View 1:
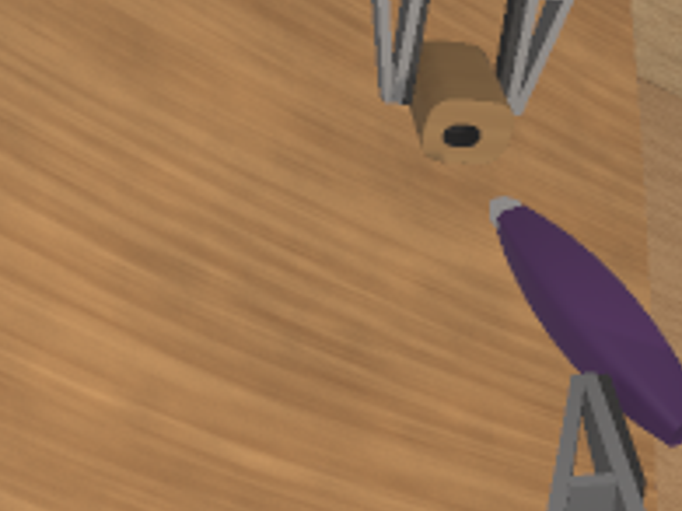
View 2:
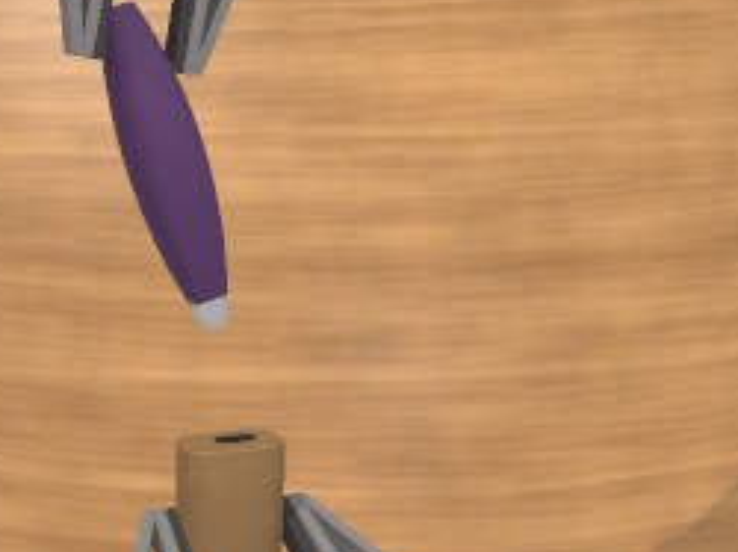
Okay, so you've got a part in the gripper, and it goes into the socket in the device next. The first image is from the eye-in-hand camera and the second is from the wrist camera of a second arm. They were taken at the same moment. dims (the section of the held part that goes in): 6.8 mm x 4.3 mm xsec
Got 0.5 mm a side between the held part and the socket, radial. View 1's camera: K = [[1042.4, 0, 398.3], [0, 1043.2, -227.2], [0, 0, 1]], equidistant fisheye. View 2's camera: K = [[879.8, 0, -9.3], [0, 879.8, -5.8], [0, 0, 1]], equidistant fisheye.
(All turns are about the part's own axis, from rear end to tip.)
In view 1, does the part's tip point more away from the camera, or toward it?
Away

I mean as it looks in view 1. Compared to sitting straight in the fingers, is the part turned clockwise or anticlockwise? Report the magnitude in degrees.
Clockwise, 1.9°

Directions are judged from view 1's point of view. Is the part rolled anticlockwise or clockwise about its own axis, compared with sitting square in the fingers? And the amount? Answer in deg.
Clockwise, 1.9°
